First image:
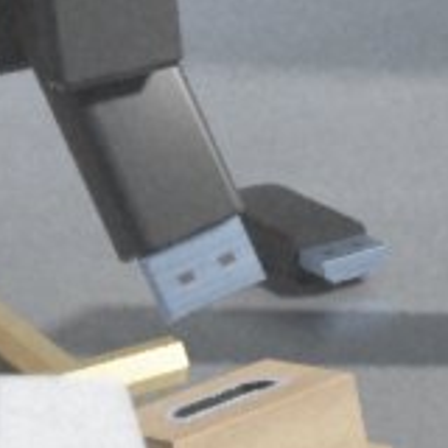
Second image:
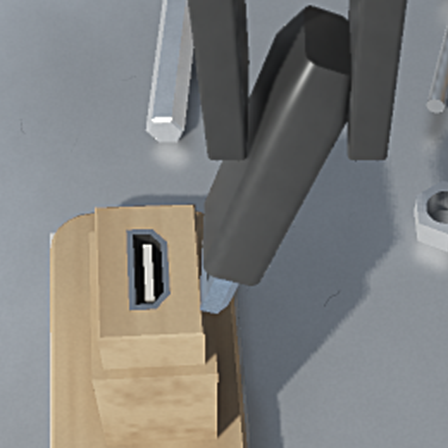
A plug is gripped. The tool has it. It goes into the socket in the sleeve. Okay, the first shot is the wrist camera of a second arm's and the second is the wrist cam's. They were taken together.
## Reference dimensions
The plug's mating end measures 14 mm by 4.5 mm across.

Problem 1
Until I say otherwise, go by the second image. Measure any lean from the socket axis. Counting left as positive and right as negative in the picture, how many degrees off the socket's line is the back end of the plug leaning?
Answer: -17°

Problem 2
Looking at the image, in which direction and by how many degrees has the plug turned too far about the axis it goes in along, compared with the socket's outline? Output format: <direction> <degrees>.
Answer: clockwise 6

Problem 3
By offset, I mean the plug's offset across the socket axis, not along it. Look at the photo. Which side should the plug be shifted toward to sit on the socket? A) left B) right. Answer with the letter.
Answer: A

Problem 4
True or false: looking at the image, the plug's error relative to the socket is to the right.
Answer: True

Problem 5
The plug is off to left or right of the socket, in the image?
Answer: Right

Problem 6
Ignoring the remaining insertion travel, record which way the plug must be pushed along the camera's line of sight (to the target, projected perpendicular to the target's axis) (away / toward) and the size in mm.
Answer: Away, 8.5 mm

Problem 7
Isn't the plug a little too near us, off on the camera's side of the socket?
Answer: Yes

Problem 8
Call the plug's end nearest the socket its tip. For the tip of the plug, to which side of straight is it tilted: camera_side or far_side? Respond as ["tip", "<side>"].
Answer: ["tip", "camera_side"]
